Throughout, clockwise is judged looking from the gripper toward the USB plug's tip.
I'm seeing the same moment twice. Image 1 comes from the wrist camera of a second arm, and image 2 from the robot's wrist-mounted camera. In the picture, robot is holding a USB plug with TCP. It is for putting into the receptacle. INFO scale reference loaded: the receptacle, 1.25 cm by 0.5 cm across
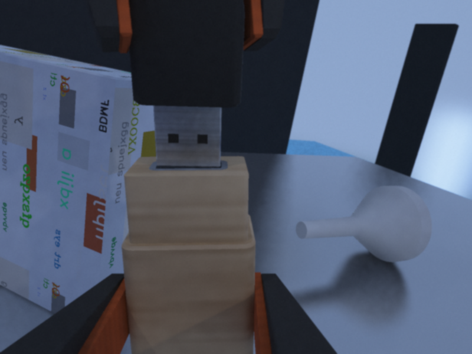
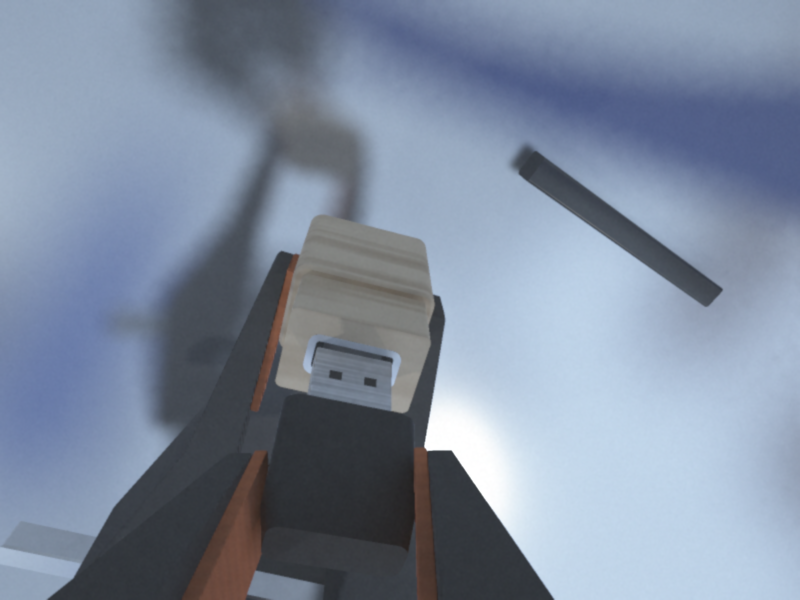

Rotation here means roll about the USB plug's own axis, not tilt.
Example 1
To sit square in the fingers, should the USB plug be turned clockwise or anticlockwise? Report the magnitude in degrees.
17° anticlockwise
